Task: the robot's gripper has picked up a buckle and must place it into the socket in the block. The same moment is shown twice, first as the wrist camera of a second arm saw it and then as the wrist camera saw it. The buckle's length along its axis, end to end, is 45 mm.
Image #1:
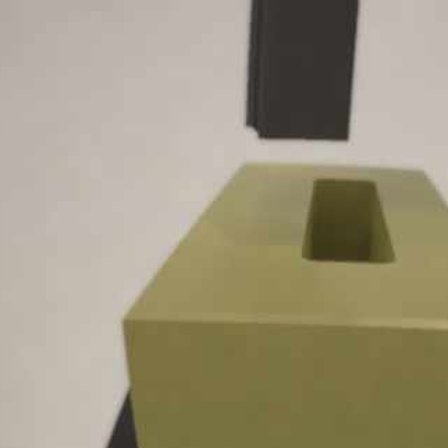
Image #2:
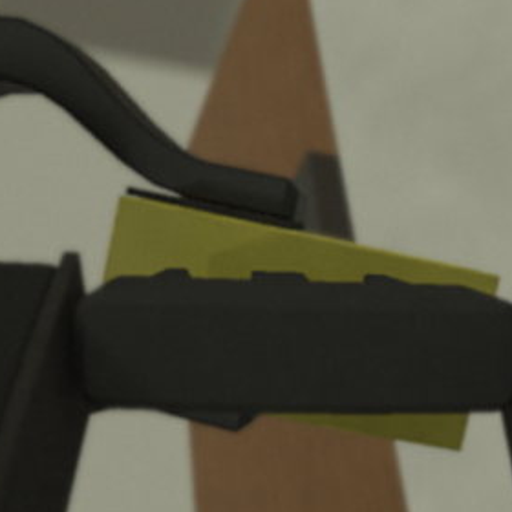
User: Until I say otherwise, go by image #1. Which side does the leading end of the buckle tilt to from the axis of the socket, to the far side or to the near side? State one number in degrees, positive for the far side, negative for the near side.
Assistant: -5
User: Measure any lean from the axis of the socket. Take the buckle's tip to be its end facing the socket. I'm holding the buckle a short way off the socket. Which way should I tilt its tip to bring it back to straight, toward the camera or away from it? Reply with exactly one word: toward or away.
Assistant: away
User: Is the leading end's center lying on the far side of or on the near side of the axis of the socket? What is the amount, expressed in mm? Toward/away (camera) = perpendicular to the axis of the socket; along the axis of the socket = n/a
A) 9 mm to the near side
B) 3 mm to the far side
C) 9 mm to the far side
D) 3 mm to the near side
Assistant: D
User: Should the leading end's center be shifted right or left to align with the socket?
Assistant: right
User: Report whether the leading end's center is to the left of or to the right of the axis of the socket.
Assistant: left
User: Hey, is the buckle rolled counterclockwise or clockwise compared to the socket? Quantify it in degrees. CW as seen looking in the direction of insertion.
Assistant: counterclockwise, 10 degrees
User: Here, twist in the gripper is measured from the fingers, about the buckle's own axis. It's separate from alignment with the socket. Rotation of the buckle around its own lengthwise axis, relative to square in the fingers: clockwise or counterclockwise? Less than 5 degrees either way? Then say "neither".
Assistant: neither
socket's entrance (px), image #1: (346, 210)
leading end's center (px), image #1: (285, 132)
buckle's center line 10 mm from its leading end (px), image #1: (290, 28)
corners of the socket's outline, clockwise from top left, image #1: (314, 178), (374, 180), (397, 264), (299, 260)
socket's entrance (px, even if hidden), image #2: (288, 338)
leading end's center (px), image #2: (275, 296)
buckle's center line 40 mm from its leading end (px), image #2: (299, 346)
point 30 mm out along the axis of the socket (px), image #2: (284, 376)
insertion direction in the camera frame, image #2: [-0.10, -0.02, 1.00]
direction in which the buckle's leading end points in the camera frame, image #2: [-0.18, -0.04, 0.98]
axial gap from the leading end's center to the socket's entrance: 8 mm
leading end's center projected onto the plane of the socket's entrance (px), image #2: (277, 291)
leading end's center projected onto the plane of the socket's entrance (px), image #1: (283, 215)
